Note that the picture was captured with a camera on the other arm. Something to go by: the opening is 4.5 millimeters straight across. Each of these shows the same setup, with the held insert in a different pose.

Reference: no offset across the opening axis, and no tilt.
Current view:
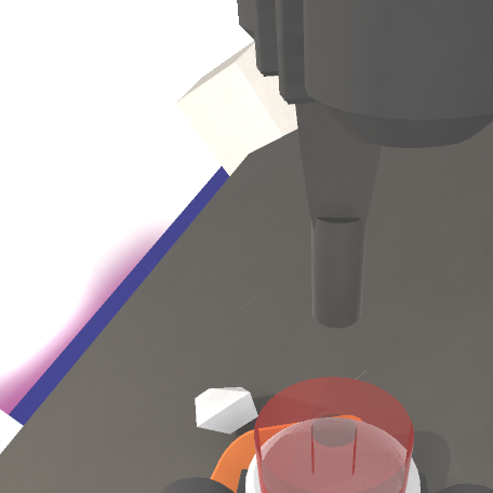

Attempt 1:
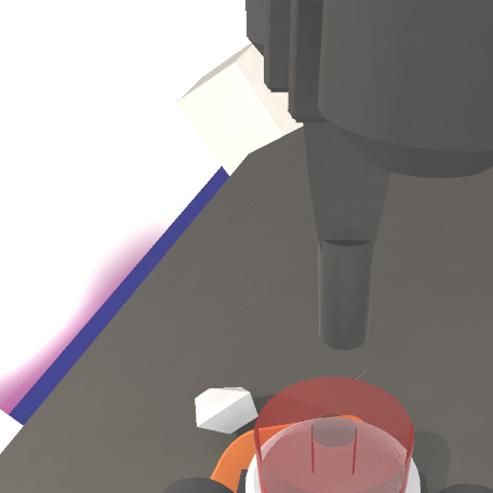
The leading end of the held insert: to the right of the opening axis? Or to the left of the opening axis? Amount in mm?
0.6 mm right
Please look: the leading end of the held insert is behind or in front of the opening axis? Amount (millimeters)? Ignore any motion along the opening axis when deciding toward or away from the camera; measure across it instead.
1.8 mm in front
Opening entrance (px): (334, 429)

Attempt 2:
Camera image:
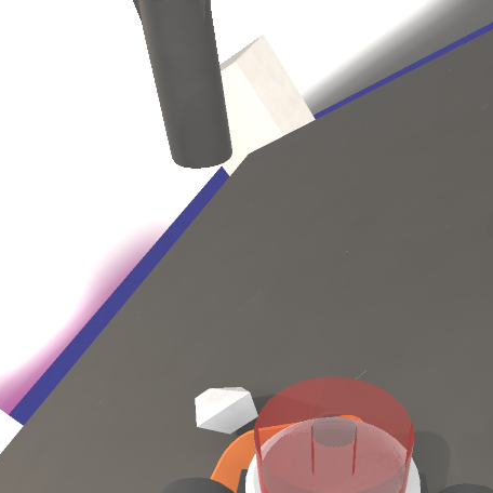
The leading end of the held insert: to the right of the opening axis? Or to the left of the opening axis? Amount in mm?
8.9 mm left
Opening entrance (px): (334, 429)

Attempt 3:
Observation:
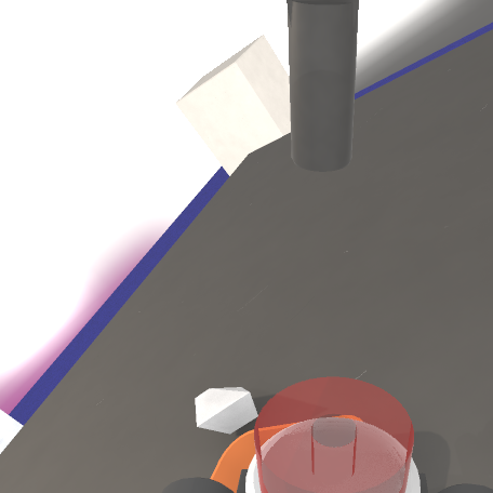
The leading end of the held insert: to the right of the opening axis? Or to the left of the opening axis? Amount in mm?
1.2 mm left
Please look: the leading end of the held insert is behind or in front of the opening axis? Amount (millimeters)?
0.3 mm in front
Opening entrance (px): (334, 429)

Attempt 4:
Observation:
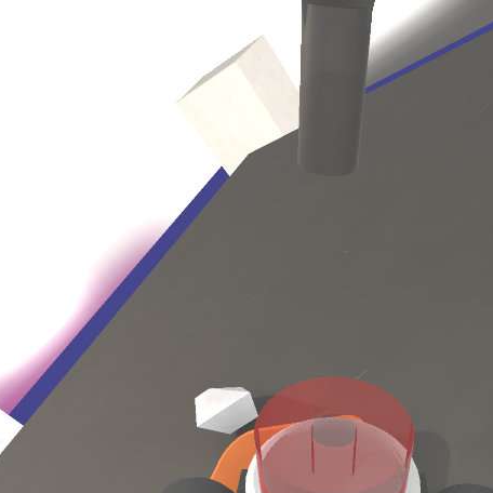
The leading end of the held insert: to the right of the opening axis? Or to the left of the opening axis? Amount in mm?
0.8 mm left
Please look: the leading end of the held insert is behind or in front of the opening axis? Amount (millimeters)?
0.7 mm in front
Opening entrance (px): (334, 429)
